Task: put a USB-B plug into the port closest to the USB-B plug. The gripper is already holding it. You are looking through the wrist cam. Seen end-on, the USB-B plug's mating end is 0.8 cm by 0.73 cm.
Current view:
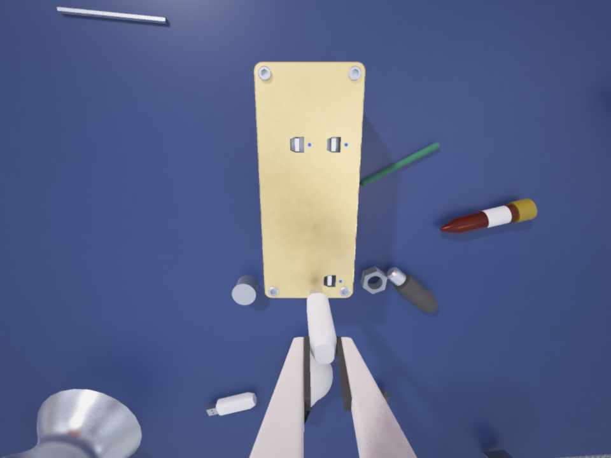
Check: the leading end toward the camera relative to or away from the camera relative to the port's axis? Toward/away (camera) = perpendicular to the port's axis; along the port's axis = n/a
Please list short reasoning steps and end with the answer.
Leading end at (315,293), port at (329,281)
Gap along the axis ≈ 7.1 mm
Pushed straight in, it lands at (315,287)
Its miss has a component of 4.4 px away from the camera
Scale that way ≈ 1.43 px/mm
Offset = 4.4 / 1.43 = 3.1 mm
Final answer: away

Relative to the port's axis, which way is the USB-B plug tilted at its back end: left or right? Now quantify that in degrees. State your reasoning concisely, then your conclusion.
Leading end at (315,293)
50 mm back along its center line: (324,353)
If it were straight, that would be at (319,353)
The difference has a component of 4.6 px right
At about 2.32 px/mm, that's 4.6 / 2.32 = 2.0 mm
Its back end leans asin(2.0 / 50) = 2° that way, so its leading end points left
Final answer: 2 degrees right
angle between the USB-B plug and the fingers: 2 degrees
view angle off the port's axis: 28 degrees
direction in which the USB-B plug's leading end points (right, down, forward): [-0.04, -0.30, 0.95]
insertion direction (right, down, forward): [0.00, -0.30, 0.95]
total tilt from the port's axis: 2 degrees
